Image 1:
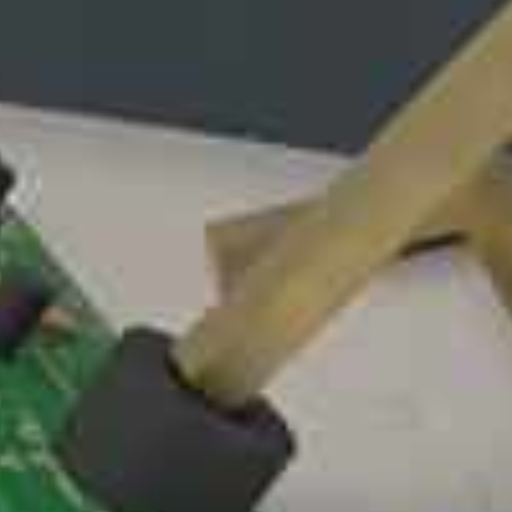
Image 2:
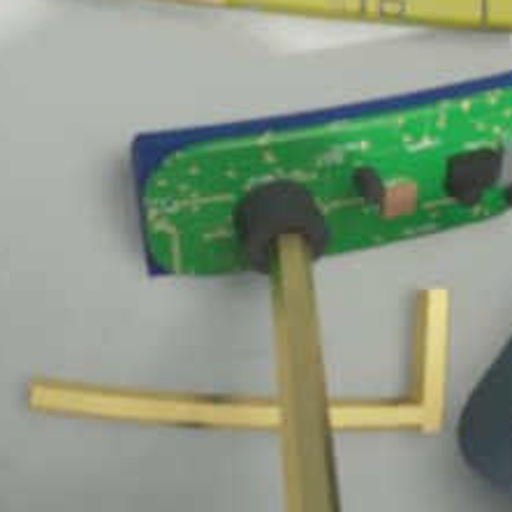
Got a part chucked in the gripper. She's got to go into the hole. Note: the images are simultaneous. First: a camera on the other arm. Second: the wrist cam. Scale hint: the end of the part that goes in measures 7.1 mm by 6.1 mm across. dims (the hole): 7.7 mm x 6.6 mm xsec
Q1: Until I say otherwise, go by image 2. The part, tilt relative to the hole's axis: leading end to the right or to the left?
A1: Right
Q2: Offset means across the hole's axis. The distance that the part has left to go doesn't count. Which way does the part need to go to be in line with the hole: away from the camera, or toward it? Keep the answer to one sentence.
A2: It needs to go away from the camera.
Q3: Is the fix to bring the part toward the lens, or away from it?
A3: Away from the lens, 1.2 mm.
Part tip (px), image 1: [205, 379]
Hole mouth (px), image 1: [211, 390]
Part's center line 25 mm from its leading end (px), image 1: [444, 139]
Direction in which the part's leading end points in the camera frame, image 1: [-0.67, 0.63, 0.40]
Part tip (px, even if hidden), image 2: [288, 244]
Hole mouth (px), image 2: [287, 246]
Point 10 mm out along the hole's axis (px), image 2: [303, 284]
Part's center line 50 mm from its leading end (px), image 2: [310, 481]
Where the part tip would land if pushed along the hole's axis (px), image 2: [287, 241]
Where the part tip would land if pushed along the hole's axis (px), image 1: [199, 387]
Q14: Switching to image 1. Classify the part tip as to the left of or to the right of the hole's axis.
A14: Left
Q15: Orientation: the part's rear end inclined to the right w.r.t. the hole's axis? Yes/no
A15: Yes
